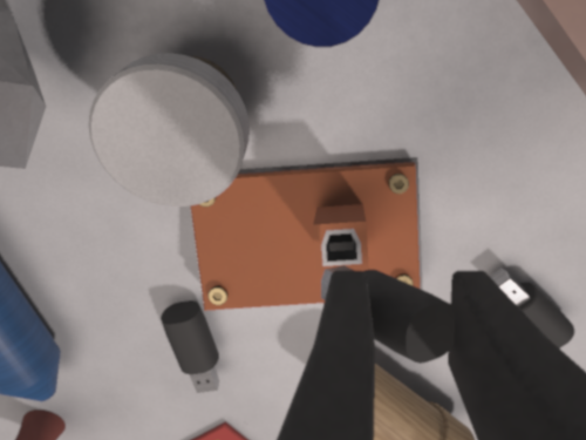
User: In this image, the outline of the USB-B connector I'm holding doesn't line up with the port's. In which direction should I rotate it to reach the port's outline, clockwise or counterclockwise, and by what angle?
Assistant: Counterclockwise, 4°.
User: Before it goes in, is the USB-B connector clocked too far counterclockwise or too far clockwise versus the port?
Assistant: clockwise
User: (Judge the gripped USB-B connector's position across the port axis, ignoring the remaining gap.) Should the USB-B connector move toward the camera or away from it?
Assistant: toward
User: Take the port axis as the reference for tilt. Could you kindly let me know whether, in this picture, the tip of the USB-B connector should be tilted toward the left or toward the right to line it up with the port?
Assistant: The tip should be tilted toward the right.
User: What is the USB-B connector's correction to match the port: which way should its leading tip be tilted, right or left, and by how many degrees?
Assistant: Right, 33 degrees
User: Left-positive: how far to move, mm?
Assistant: -1.6 mm
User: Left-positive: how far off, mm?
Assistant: 1.6 mm
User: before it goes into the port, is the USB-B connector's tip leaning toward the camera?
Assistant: no
